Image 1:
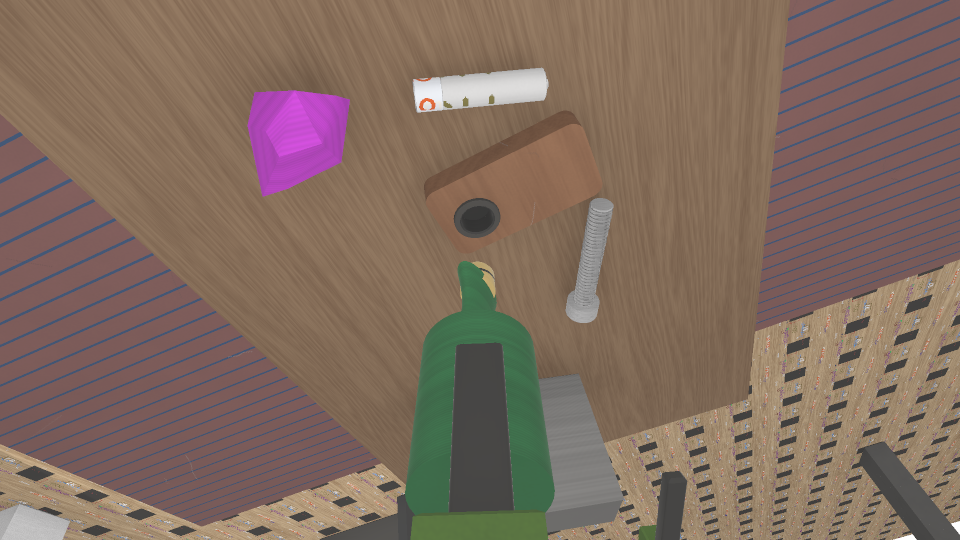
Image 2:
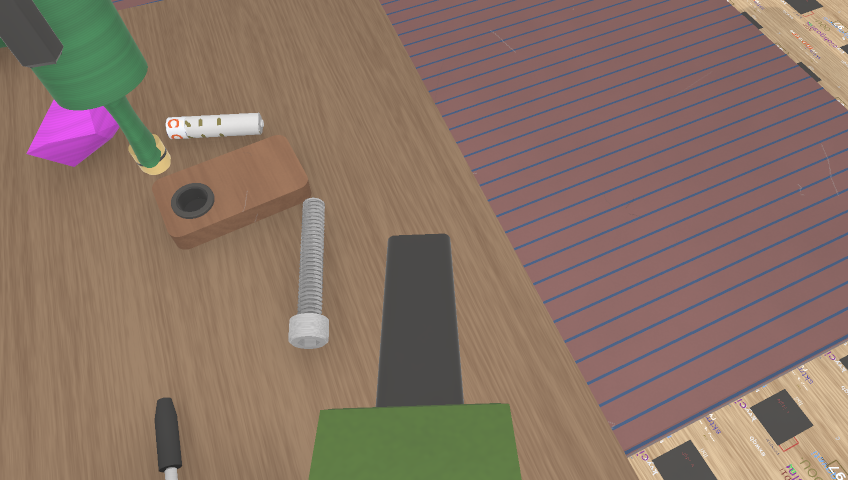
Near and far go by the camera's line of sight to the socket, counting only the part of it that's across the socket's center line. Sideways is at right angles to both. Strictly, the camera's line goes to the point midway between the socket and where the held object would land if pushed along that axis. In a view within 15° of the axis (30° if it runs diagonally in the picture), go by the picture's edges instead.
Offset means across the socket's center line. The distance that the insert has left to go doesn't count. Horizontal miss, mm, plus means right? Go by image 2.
-5.1 mm

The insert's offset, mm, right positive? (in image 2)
-5.1 mm

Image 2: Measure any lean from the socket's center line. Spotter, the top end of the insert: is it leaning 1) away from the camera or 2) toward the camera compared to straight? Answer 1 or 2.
1

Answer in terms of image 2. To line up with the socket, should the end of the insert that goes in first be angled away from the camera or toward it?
away

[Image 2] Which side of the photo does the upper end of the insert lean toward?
The left.

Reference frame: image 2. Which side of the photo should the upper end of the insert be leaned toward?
The right.
